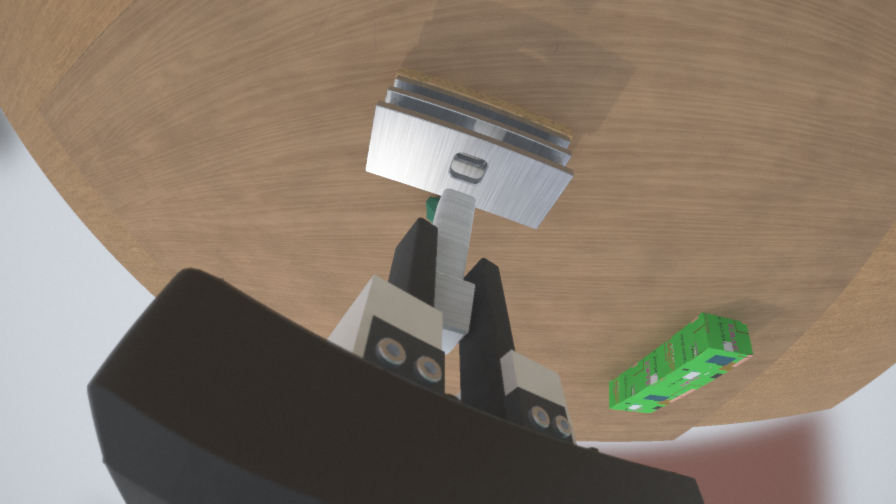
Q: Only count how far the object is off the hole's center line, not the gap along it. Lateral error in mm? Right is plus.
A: -1.4 mm
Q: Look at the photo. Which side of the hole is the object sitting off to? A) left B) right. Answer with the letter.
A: A
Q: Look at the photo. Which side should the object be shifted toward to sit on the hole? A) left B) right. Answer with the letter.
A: B
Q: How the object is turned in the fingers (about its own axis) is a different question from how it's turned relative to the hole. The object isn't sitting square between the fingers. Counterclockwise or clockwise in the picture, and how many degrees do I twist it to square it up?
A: Clockwise, 16°
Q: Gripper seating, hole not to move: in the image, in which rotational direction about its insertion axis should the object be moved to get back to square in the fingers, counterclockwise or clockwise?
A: Clockwise
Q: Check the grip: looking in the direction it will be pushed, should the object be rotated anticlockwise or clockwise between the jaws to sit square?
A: It should be rotated clockwise between the jaws.
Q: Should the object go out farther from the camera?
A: Yes
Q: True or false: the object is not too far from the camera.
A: True
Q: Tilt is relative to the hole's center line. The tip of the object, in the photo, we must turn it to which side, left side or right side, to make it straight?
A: right
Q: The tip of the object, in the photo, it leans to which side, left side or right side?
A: left
